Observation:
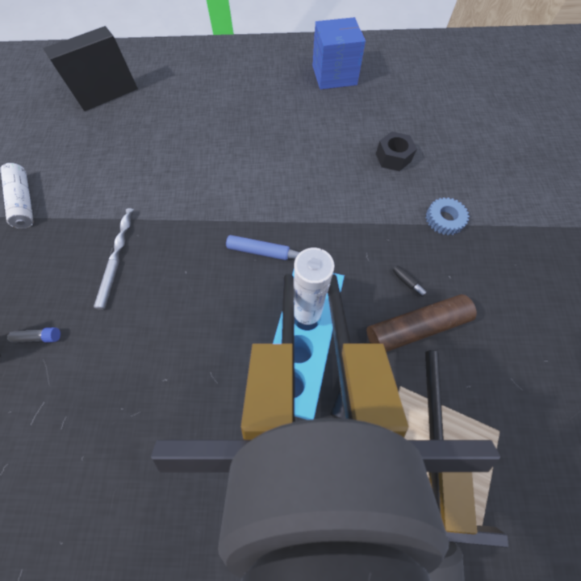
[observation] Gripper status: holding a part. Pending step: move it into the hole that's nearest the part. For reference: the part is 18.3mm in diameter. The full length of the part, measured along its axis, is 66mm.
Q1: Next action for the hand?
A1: It's lined up and straight, so guide it straight in.
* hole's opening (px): (306, 317)
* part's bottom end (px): (307, 311)
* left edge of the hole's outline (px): (293, 315)
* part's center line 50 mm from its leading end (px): (312, 278)
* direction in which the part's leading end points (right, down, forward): [0.00, 0.39, 0.92]
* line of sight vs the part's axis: 19°
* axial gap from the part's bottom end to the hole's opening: 12.2 mm
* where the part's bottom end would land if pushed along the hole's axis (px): (306, 316)
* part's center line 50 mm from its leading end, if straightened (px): (311, 278)
